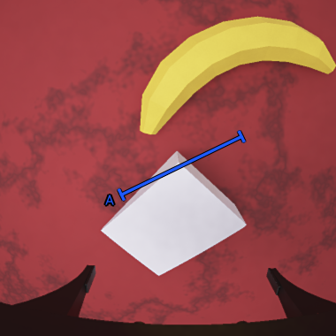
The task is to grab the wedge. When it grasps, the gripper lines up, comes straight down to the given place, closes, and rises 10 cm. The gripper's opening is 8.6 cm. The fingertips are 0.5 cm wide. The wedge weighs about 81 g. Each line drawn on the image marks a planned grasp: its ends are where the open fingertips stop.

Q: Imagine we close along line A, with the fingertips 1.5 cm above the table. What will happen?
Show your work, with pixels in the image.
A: Open fingertips: (121, 194) and (241, 136)
Way in: clear.
The fingers overlap it by 2.0 cm from their tips.
They only catch its edge, so the first finger pushes it aside.
Answer: A finger catches its edge, and pushes it aside.
